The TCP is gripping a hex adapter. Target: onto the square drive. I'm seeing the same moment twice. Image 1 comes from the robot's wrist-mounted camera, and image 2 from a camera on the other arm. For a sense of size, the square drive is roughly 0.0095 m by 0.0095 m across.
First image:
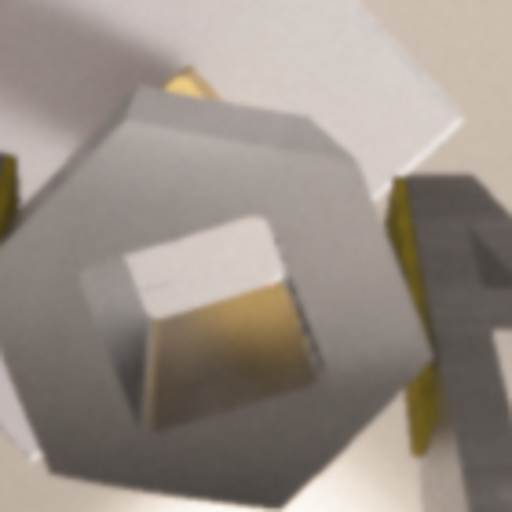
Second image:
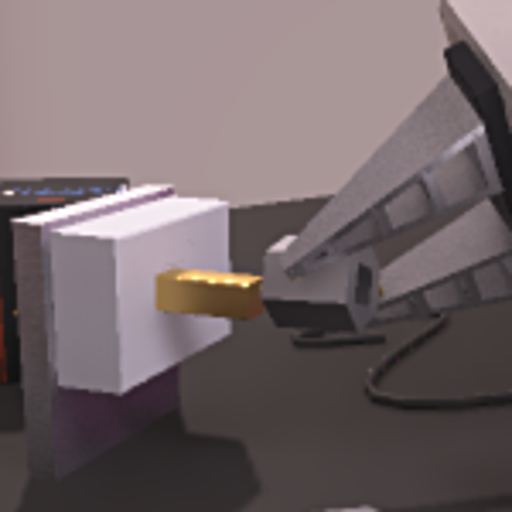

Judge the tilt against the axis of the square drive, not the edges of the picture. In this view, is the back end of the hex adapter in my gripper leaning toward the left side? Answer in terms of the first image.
No
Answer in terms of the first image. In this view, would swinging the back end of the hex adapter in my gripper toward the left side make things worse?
No
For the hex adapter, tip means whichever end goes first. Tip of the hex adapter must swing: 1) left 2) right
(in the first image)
2
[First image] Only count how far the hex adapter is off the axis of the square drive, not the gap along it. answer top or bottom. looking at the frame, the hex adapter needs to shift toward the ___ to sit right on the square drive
top
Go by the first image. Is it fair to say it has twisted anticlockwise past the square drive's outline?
No
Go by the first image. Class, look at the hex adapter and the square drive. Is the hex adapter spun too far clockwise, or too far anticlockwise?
clockwise
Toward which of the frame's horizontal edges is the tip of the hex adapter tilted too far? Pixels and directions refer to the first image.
Toward the top edge
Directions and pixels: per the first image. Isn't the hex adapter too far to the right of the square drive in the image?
Yes
